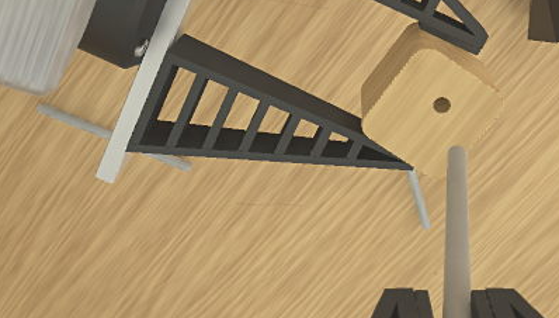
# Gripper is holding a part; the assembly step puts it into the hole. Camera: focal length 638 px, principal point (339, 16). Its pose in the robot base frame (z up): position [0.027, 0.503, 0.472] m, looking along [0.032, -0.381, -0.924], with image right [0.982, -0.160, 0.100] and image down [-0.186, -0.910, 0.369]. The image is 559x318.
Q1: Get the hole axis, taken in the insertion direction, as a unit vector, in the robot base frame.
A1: [0.10, -0.11, -0.99]
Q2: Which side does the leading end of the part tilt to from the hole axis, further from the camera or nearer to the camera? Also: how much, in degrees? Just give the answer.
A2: further, 4 deg
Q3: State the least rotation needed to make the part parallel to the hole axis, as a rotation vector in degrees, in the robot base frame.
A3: [3, 8, -1]
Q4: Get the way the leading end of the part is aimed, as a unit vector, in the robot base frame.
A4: [0.25, -0.16, -0.96]
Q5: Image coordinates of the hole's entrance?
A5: (441, 105)
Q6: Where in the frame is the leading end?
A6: (457, 154)
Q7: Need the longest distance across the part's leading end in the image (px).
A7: 19 px
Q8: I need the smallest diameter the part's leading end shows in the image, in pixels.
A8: 17 px
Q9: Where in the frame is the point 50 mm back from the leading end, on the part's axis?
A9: (457, 306)
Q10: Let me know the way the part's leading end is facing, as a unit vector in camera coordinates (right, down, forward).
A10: [0.17, -0.25, 0.95]
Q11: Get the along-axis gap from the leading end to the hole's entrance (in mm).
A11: 23.8 mm
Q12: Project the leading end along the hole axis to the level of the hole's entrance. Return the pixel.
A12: (442, 109)
